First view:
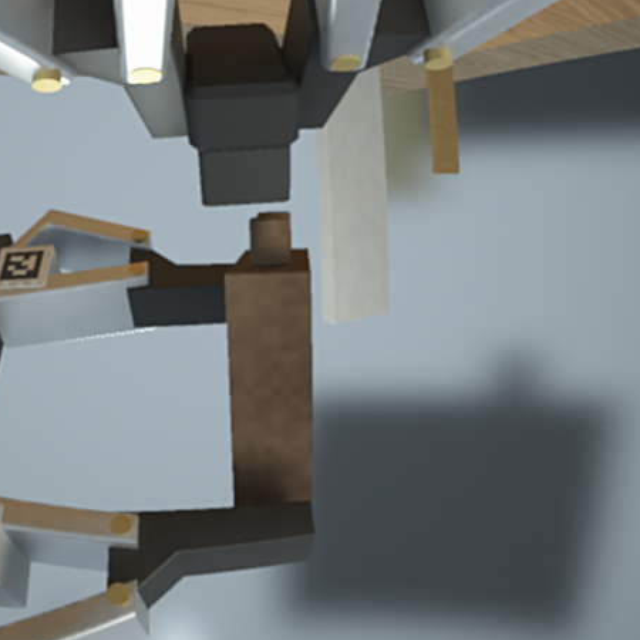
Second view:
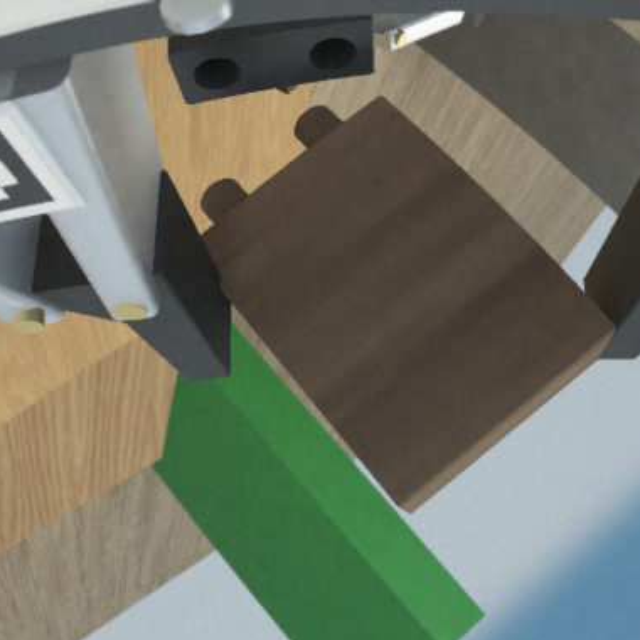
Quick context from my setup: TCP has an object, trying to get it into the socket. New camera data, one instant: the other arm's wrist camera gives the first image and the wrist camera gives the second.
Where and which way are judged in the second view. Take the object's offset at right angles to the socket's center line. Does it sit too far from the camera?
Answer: Yes.
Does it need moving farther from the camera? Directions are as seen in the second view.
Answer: No.
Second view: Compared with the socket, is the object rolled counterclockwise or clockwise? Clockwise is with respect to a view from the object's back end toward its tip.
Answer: Counterclockwise
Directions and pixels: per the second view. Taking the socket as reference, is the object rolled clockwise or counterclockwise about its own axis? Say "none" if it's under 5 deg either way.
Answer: Counterclockwise
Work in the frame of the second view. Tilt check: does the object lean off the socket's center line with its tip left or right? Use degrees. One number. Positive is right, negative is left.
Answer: -30
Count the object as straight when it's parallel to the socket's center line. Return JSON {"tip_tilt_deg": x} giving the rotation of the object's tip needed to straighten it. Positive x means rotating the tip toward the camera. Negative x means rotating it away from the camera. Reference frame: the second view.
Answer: {"tip_tilt_deg": 4}
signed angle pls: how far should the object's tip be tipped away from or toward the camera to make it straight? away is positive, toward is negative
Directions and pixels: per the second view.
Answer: -4°
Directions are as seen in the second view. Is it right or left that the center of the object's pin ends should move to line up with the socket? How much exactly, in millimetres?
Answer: Right, 4 mm
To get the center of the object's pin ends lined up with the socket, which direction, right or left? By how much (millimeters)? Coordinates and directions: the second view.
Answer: Right, 4 mm
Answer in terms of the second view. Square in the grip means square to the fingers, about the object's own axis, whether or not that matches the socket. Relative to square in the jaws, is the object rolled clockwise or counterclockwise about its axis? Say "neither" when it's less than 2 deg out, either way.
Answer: Counterclockwise
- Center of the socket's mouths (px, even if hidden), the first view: [239, 156]
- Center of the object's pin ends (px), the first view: [271, 214]
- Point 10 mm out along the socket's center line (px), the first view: [240, 196]
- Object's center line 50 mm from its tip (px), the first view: [276, 414]
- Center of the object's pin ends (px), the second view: [263, 156]
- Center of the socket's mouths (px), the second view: [274, 63]
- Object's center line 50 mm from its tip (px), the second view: [428, 333]
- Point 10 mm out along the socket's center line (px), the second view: [278, 98]
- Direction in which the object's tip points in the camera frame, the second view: [-0.62, -0.77, 0.15]
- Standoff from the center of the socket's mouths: 18 mm
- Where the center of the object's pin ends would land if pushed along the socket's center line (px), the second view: [256, 89]
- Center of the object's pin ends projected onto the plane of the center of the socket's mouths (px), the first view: [270, 145]
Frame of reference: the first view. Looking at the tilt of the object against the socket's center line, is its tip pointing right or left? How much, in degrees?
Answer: Left, 1 deg
